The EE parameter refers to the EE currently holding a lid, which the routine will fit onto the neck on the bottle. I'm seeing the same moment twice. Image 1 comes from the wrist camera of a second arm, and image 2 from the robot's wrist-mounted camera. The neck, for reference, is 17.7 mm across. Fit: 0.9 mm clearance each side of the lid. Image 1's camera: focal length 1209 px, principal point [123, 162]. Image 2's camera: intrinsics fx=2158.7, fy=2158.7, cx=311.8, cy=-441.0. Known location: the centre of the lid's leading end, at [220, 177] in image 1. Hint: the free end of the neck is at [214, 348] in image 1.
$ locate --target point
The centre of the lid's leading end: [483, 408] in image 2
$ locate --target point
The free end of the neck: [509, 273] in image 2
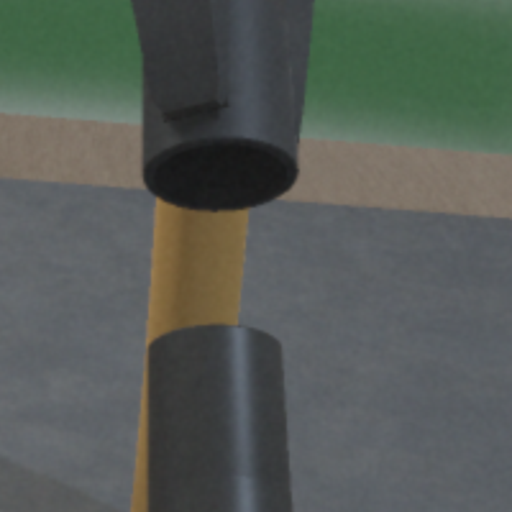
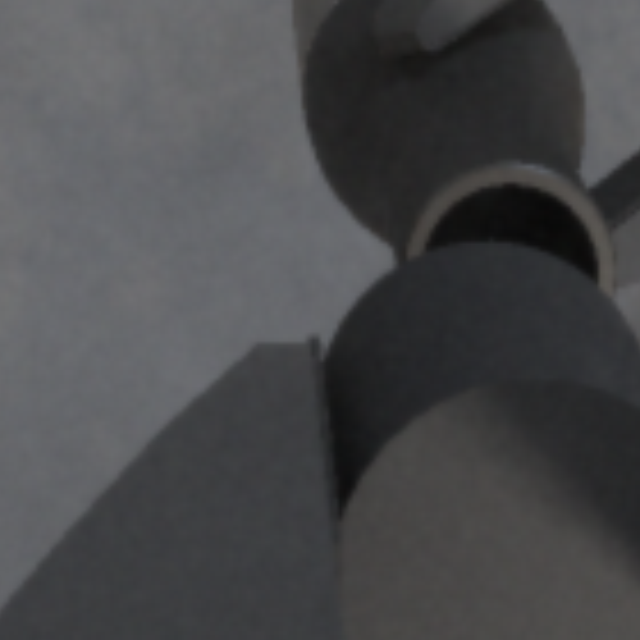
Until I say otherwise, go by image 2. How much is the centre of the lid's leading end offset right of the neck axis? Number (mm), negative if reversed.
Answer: -5.0
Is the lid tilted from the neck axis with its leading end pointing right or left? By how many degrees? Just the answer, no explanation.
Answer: 0 degrees
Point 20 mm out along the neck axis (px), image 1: [209, 212]
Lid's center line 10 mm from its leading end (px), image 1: [218, 119]
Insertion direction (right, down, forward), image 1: [0.00, 0.87, -0.49]
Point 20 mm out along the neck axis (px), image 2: [544, 363]
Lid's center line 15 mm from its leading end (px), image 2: [511, 503]
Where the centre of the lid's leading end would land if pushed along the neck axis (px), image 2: [444, 274]
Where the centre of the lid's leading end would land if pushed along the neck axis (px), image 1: [227, 360]
